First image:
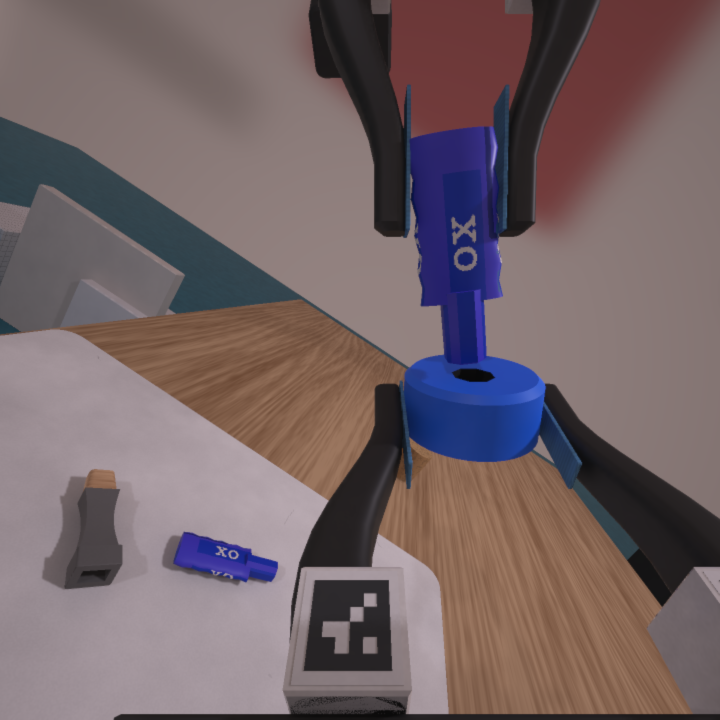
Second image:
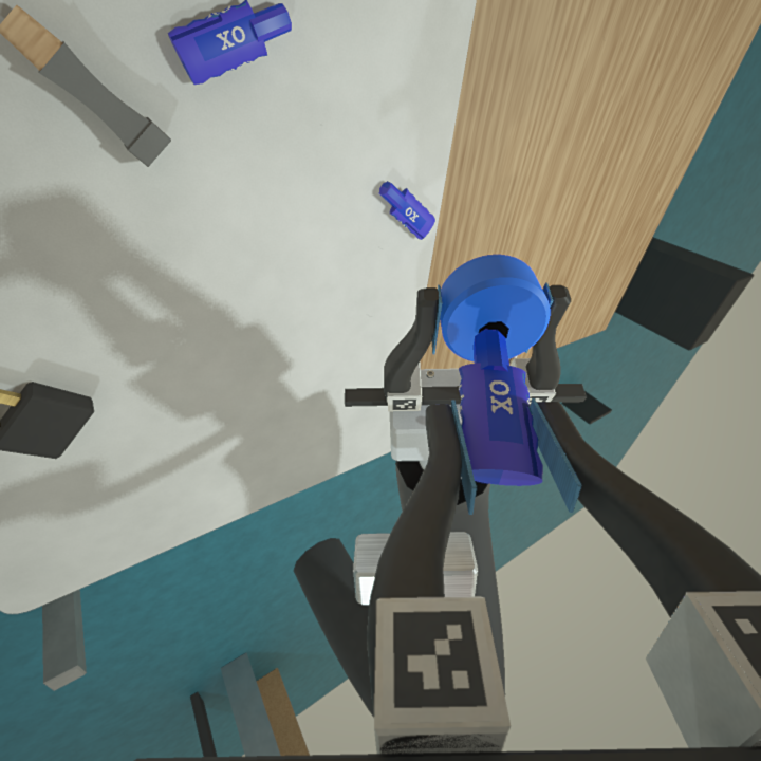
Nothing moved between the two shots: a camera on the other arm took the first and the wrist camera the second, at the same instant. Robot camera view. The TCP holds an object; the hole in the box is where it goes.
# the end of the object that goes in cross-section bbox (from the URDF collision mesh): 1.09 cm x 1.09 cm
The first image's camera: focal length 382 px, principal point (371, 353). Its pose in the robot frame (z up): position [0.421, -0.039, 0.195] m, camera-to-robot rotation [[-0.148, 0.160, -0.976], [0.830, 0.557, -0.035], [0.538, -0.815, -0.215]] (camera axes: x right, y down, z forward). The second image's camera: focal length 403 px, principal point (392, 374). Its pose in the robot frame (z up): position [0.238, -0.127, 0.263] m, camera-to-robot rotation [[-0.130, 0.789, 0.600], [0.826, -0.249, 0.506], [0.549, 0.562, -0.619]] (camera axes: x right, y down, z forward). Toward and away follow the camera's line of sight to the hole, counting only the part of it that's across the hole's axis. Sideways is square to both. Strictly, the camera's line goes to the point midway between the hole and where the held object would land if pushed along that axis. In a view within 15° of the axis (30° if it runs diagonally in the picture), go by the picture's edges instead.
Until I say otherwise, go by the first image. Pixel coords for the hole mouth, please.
(473, 374)
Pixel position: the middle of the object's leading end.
(465, 358)
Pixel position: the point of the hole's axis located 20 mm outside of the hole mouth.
(478, 305)
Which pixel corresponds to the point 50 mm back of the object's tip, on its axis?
(452, 166)
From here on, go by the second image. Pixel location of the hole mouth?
(493, 333)
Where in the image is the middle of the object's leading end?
(488, 341)
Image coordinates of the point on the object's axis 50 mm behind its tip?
(500, 454)
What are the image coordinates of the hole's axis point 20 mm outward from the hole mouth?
(504, 371)
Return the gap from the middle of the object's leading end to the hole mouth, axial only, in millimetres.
4.7 mm
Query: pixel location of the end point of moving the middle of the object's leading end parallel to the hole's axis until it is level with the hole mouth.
(486, 333)
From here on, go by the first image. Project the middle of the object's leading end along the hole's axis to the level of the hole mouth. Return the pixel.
(464, 374)
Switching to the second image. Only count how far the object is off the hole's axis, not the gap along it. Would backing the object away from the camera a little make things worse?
No
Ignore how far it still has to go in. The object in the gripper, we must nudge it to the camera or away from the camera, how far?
Away from the camera, 1.3 mm.
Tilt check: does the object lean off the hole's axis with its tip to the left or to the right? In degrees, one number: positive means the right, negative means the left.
+6
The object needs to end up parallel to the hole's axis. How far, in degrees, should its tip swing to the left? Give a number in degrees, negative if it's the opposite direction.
+6
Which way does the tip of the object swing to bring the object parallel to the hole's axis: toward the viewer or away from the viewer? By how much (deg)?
Toward, 4 deg
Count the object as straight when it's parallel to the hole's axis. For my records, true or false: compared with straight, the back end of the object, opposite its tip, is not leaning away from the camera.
True
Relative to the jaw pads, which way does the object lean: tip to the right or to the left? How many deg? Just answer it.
Right, 7 deg
